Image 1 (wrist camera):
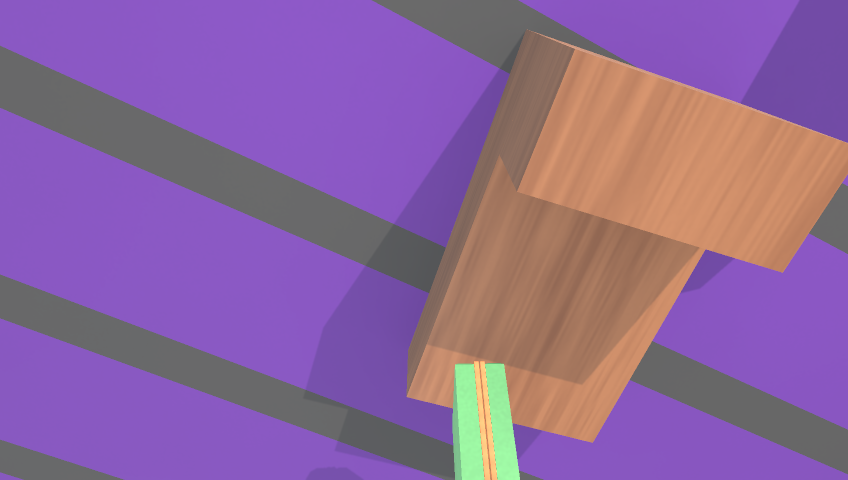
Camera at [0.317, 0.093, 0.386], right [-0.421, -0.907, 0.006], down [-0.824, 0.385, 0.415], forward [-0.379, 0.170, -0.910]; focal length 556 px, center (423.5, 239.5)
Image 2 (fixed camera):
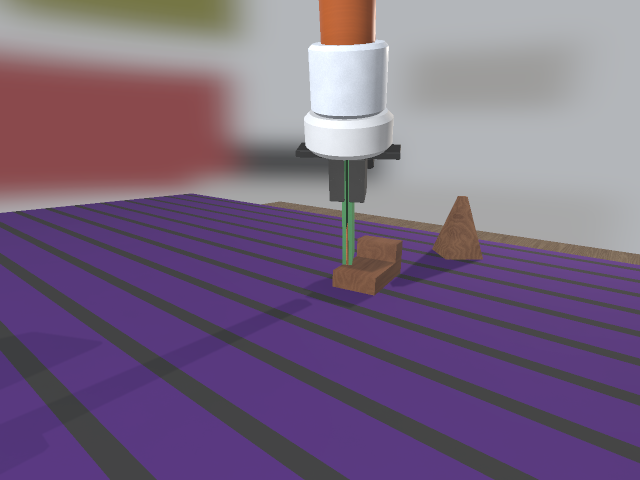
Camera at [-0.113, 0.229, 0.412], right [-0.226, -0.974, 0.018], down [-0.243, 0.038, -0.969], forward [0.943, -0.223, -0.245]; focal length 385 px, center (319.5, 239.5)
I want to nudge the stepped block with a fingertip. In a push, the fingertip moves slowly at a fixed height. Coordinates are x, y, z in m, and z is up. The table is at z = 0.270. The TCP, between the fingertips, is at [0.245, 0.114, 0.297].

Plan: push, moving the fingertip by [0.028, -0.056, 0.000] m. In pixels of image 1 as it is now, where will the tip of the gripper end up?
[722, 158]

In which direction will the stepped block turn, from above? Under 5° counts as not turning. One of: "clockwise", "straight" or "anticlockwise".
straight

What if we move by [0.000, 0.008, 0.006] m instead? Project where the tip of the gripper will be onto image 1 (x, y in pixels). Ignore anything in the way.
[443, 427]

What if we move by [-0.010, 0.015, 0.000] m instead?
[429, 450]
